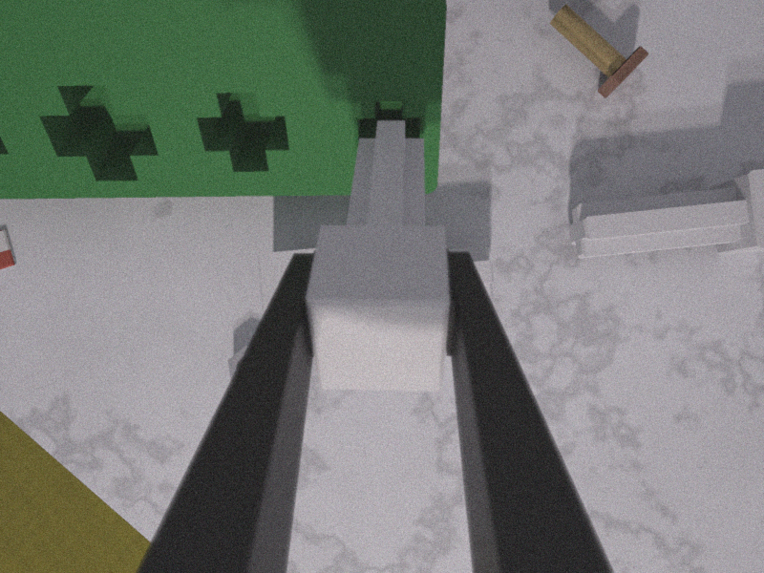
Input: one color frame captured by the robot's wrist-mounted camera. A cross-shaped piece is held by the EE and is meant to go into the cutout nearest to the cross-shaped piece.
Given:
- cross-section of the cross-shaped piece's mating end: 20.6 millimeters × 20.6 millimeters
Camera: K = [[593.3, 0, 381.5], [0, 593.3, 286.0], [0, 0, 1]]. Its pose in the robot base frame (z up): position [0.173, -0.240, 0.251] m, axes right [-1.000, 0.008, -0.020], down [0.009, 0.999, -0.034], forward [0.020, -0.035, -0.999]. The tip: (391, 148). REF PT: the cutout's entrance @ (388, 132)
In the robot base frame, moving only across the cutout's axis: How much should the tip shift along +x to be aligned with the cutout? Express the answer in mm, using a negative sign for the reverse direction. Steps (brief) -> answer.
Move right ≈ -0.9 mm, along [-1.00, 0.01, -0.01]
Move to the far side ≈ 0.0 mm, along [0.01, 0.71, -0.71]
x: -0.9 × -1.0 + 0.0 × 0.01 = 0.9 mm
=> +0.9
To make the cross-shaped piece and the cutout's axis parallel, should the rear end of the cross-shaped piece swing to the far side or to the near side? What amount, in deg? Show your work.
Tip at (391, 148)
50 mm back along its center line: (385, 244)
If it were straight, that would be at (392, 246)
The difference has a component of 2.3 px to the near side
At about 2.96 px/mm, that's 2.3 / 2.96 = 0.8 mm
Its rear end leans asin(0.8 / 50) = 1° that way, so its tip points to the far side
=> far side, 1 degree
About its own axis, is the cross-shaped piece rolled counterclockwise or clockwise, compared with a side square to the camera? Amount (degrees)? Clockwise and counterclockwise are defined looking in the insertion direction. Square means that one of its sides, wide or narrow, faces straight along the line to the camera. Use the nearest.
counterclockwise, 4 degrees
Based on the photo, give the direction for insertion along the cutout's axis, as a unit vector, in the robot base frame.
[0.00, -0.71, -0.71]
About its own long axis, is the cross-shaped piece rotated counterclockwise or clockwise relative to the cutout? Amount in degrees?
0 degrees
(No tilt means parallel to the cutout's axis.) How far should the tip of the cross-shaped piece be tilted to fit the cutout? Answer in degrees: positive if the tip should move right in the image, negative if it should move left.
-2°
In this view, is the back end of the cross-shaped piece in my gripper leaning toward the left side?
Yes
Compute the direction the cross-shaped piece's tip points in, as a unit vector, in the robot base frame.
[-0.04, -0.70, -0.72]
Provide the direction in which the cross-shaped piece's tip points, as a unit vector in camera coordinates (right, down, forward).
[0.04, -0.67, 0.74]
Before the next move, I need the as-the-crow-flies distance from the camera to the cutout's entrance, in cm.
20.8 cm
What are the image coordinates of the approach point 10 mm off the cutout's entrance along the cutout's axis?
(388, 147)
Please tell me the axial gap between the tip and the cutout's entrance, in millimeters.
11.1 mm
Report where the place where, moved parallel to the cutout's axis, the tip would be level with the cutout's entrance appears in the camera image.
(391, 132)
